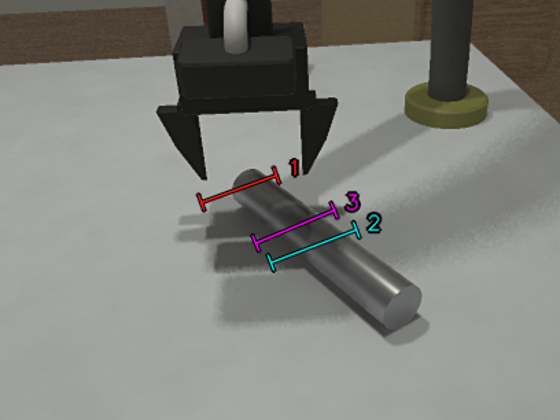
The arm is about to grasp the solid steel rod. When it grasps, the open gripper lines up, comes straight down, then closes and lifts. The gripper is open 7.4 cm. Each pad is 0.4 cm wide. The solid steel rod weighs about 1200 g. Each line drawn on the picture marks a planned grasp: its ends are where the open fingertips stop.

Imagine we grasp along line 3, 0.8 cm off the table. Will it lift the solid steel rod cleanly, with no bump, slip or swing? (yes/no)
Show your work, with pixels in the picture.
Open fingertips: [255, 243] and [334, 210]
Way in: clear.
The fingers overlap it by 2.4 cm from their tips.
Width at the pads: 3.2 cm
Once gripped, the pads press on it head-on.
Weight: about 1200 g
Center of mass: [314, 238], 3.2 cm horizontally from the middle of where it's gripped
That's more twist than the pads can resist.
Answer: no
